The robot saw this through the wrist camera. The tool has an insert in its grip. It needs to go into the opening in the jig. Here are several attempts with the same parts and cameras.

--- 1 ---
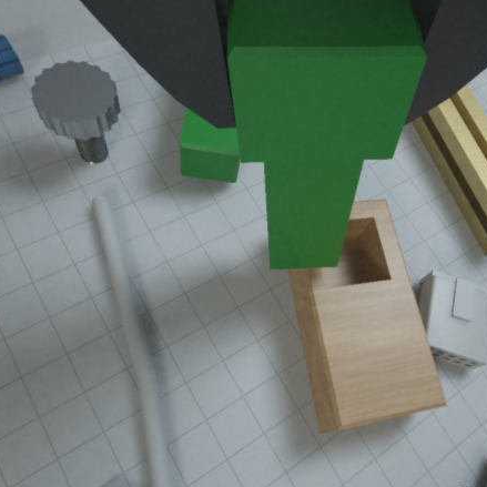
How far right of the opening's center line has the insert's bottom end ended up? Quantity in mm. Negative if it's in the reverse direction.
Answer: -17.6
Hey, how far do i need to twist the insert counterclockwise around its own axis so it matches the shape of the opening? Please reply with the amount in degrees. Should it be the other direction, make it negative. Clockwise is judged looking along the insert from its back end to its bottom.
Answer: 8.3
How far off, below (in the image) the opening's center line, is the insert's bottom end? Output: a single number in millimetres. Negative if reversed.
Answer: -0.4
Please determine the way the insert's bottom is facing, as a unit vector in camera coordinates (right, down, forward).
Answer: [-0.06, 0.47, 0.88]

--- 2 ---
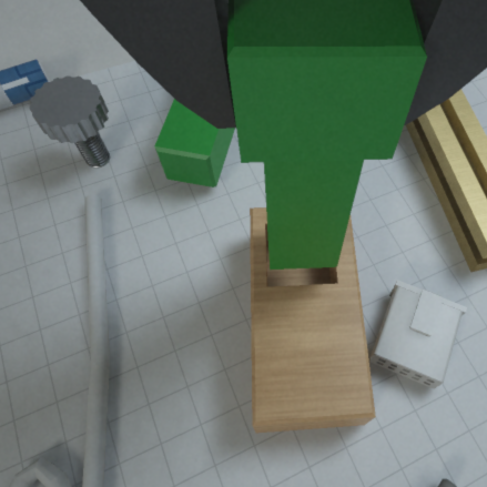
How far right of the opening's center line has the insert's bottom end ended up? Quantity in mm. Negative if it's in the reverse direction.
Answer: 0.0
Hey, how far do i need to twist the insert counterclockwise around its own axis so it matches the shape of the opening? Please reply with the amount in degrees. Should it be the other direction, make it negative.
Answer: 0.0
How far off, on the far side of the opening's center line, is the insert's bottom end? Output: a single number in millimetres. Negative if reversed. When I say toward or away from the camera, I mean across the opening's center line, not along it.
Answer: 0.0
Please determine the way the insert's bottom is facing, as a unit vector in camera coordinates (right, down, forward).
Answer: [-0.06, 0.47, 0.88]

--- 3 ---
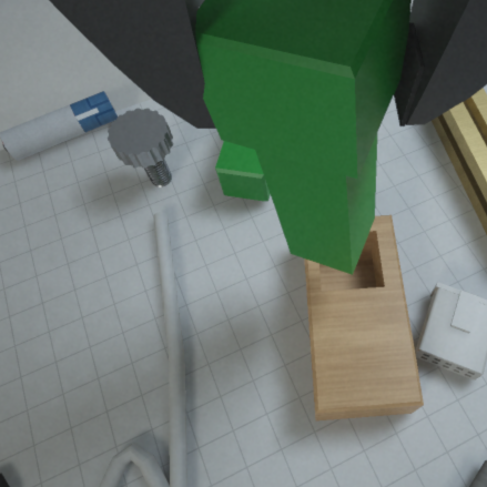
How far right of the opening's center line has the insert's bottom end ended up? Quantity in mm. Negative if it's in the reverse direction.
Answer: -6.5
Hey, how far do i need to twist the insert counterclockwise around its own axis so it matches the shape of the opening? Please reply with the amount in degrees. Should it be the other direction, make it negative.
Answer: 26.5
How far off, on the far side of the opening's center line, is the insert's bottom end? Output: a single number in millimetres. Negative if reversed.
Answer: -5.6
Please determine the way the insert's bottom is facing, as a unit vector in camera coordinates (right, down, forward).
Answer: [0.09, 0.46, 0.89]

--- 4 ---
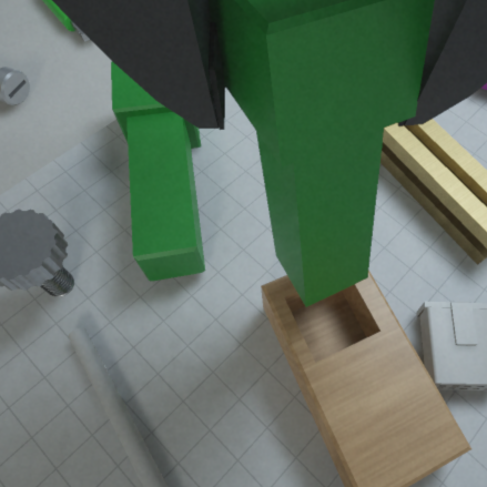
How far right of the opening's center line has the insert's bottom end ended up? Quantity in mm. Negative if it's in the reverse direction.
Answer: -6.5
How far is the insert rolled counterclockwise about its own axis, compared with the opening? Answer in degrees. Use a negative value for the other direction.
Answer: 1.5
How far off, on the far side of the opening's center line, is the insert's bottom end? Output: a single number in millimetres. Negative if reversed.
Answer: 8.6
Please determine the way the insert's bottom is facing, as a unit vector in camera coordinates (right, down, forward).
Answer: [0.03, 0.62, 0.78]

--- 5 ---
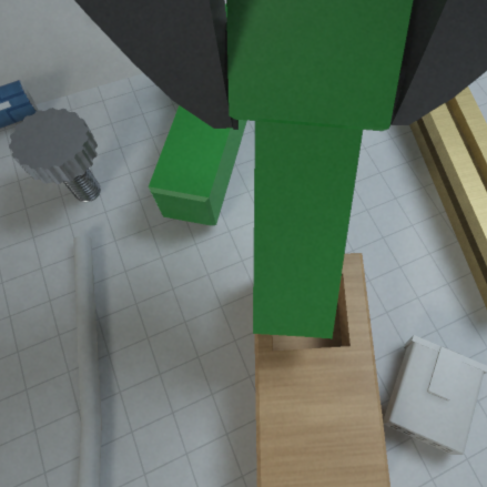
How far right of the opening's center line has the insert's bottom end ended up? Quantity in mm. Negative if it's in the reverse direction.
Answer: -4.3
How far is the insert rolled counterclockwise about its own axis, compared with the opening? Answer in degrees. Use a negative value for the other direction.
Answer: -6.8
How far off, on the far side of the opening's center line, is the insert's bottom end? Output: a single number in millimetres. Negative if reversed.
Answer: -4.3
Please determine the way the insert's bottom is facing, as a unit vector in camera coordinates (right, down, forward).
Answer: [-0.08, 0.81, 0.58]

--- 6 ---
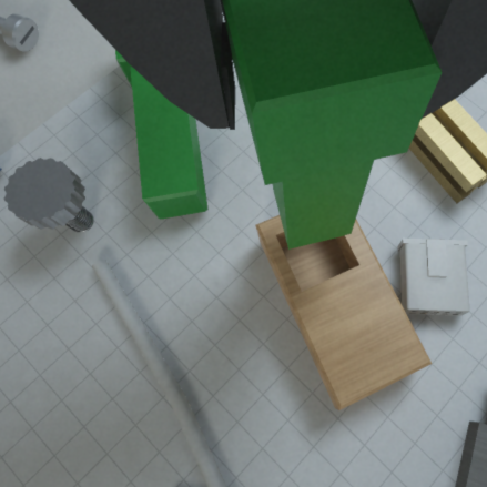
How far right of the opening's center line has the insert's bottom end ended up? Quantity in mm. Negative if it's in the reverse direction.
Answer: -2.9
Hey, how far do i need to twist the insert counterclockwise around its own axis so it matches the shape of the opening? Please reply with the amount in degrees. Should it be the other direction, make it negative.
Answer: 10.0
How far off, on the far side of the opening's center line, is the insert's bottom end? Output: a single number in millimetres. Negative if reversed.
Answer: 5.8
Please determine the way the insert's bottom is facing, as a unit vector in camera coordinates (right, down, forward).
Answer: [-0.03, 0.32, 0.95]

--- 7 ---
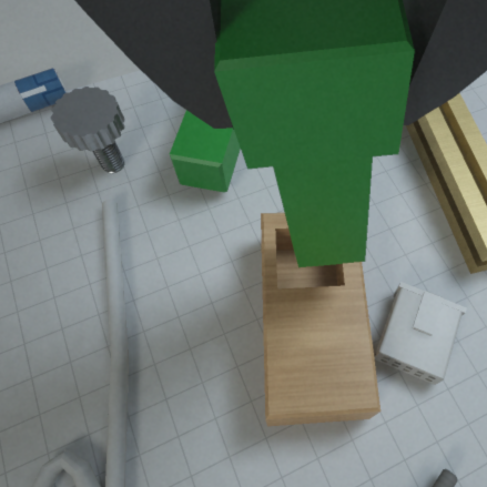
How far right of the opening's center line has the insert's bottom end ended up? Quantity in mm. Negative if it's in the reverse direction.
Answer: 5.5
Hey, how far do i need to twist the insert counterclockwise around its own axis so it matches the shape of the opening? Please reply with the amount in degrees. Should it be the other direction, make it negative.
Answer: 0.0
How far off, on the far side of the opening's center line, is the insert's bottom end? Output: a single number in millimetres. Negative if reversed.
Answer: -0.3
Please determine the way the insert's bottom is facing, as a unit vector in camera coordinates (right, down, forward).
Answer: [0.07, 0.45, 0.89]

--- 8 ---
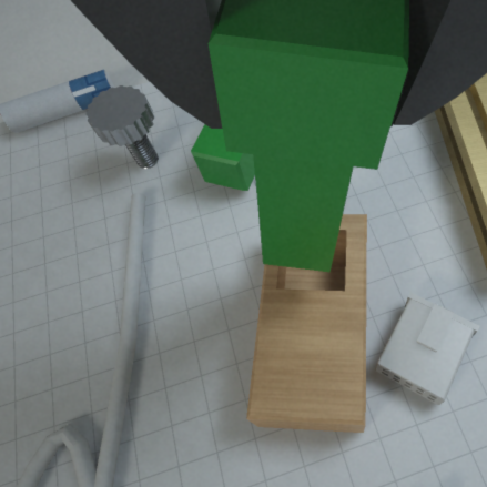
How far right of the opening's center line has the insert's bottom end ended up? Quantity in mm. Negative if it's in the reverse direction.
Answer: -3.0
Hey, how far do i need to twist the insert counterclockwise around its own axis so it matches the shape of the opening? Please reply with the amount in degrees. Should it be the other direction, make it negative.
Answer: 2.8
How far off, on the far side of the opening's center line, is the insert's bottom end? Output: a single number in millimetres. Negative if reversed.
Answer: -0.3
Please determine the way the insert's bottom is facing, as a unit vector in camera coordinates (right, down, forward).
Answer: [-0.06, 0.47, 0.88]
